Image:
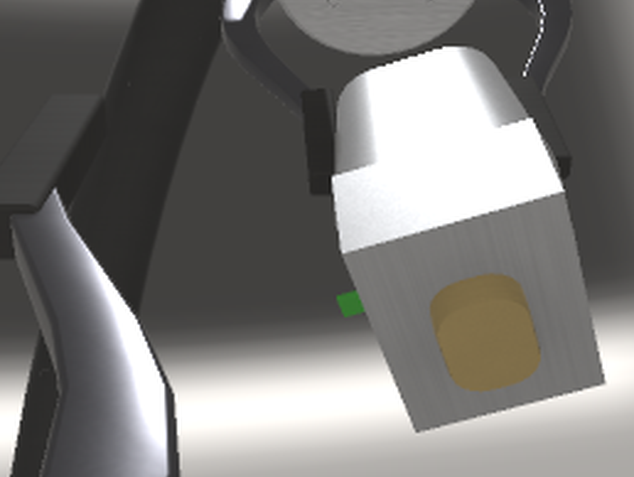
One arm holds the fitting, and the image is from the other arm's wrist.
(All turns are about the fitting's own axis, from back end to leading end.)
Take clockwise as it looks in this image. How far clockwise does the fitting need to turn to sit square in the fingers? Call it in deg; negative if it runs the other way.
16
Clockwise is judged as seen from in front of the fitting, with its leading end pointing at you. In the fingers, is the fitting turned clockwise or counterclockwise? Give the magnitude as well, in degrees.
Counterclockwise, 16 degrees
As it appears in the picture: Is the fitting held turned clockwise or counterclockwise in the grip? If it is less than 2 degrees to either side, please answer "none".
Counterclockwise
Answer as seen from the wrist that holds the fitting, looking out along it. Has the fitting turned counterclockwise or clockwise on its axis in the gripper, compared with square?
Clockwise
